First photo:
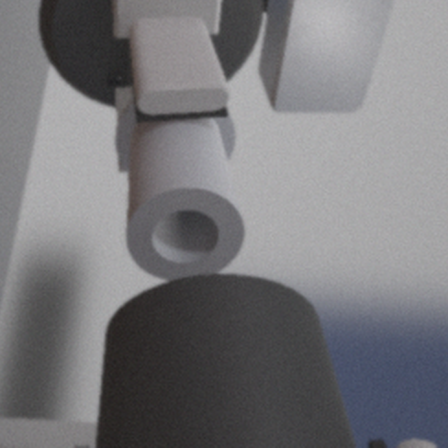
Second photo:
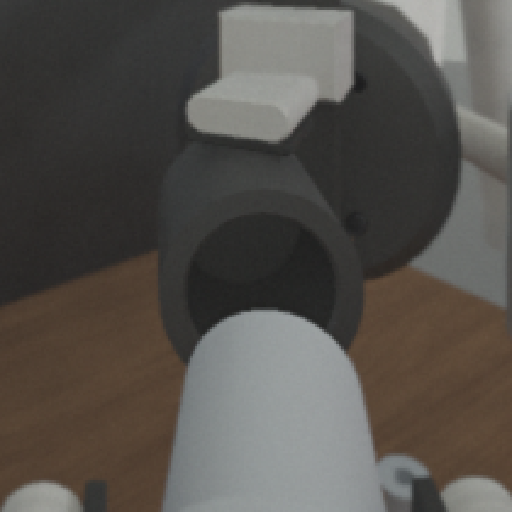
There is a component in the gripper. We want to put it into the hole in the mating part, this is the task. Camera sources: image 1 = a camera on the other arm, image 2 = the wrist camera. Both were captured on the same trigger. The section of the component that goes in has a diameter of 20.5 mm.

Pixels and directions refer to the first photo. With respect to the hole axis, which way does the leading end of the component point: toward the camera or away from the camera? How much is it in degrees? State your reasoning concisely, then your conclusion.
Leading end at (185, 236)
20 mm back along its center line: (177, 162)
If it were straight, that would be at (180, 149)
The difference has a component of 11.9 px away from the camera
At about 3.42 px/mm, that's 11.9 / 3.42 = 3.5 mm
Its back end leans asin(3.5 / 20) = 10° that way, so its leading end points toward the camera
So: Toward, 10°

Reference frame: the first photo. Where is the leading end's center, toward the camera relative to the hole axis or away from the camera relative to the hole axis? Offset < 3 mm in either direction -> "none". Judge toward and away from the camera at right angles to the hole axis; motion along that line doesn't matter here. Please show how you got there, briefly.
The first photo: leading end at (185, 236), hole at (212, 337)
The second photo: leading end at (272, 398), hole at (262, 293)
Let g be the gap along the axis, d the offset away from the first photo's camera, and s the offset to the right in the first photo
s ≈ -2.9 mm
In the first photo it looks 14.3 mm out along the axis: 0.9 g - 0.43 d - 0.01 s = 14.3
In the second photo it looks -2.4 mm across the axis (right is positive): -0.92 d + 0.4 s = -2.4
Solving: g = 16.5 mm, d = 1.3 mm
So: none

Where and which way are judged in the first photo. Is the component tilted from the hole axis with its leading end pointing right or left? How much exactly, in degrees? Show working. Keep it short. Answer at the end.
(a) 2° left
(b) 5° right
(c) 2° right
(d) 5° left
Leading end at (185, 236)
20 mm back along its center line: (177, 162)
If it were straight, that would be at (180, 149)
The difference has a component of 3.7 px left
At about 4.75 px/mm, that's 3.7 / 4.75 = 0.8 mm
Its back end leans asin(0.8 / 20) = 2° that way, so its leading end points right
So: c
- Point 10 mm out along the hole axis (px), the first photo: (205, 267)
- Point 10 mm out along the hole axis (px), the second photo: (275, 338)
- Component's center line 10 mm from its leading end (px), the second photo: (273, 472)
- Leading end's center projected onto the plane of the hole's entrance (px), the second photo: (250, 312)
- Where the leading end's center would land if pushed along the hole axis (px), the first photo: (192, 344)

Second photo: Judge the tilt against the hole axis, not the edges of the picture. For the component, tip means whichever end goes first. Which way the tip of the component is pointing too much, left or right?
It points too much to the right.

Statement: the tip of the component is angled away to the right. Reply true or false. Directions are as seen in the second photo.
true

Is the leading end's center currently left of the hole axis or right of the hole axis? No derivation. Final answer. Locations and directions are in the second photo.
Left

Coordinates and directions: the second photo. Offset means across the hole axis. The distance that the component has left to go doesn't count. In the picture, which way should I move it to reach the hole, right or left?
right
